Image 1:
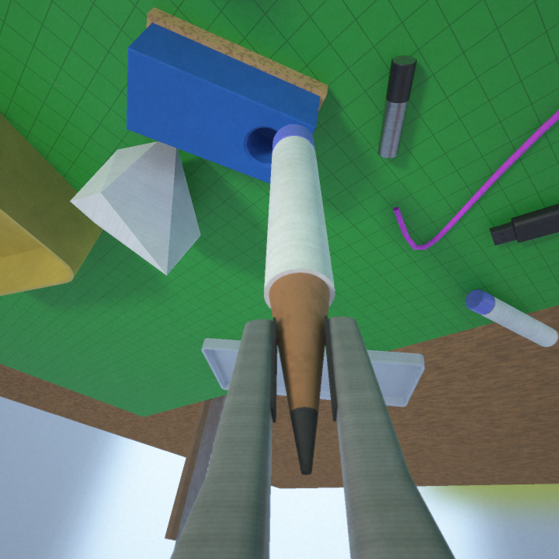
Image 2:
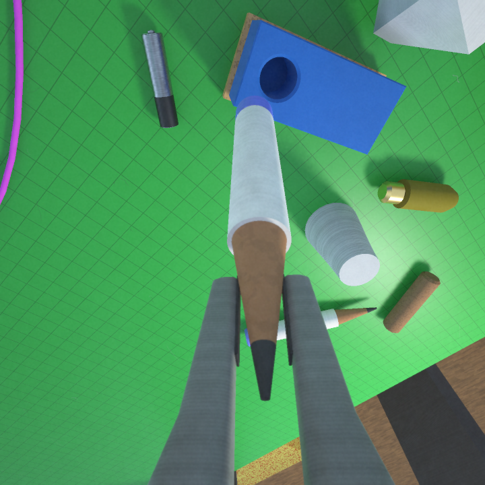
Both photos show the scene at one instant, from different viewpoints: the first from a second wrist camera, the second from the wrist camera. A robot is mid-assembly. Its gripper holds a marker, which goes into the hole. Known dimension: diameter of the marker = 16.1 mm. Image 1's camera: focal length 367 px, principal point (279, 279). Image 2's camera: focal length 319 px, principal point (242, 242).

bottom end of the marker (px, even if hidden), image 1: (293, 144)
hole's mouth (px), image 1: (265, 148)
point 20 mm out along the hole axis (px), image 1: (258, 175)
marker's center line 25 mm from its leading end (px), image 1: (294, 174)
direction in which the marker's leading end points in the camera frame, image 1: [0.01, -0.68, 0.73]
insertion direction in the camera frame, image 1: [0.13, -0.78, 0.61]
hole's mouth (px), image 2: (279, 79)
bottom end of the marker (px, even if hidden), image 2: (254, 113)
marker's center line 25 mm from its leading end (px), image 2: (255, 139)
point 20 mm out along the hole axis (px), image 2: (289, 86)
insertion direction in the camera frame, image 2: [-0.11, -0.56, 0.82]
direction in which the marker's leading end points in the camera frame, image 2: [0.01, -0.68, 0.73]
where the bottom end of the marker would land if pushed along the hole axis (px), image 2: (249, 106)
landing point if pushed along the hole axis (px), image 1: (297, 125)
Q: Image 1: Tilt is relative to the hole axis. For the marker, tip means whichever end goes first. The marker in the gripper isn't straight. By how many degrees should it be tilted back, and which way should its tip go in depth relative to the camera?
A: 10°, tip toward the camera
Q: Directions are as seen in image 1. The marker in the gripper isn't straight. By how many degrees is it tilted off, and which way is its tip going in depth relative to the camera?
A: 10°, tip away from the camera
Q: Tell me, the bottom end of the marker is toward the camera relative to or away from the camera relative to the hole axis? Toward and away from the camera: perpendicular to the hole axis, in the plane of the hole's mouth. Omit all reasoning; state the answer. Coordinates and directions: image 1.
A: toward
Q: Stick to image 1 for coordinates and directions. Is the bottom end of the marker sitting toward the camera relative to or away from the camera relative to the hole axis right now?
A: toward
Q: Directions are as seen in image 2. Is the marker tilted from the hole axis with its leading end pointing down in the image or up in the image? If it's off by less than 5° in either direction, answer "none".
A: up
